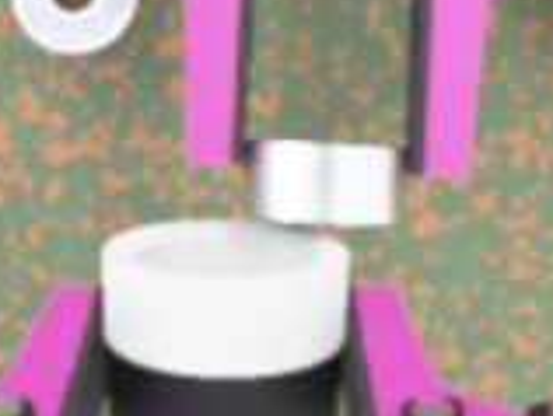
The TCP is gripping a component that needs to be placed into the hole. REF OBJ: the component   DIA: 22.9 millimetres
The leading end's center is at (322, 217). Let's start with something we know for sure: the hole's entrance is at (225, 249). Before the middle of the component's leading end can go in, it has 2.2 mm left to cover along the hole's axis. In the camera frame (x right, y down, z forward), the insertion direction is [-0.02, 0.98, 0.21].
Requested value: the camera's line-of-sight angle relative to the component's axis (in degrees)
87 degrees

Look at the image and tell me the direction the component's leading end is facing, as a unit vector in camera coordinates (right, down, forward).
[-0.06, 1.00, 0.04]

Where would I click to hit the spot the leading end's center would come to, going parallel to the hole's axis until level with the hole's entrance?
(322, 232)

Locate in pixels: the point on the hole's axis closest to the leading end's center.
(225, 233)

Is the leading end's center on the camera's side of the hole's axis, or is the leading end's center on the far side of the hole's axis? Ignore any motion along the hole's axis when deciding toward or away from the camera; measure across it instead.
Far side

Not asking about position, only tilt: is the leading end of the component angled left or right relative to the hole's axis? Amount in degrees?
Left, 2 degrees

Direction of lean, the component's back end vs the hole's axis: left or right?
Right

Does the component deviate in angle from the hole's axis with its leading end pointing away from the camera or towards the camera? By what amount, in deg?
Towards, 10 degrees

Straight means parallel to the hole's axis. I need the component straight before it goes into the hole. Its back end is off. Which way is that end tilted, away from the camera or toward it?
Away from the camera.
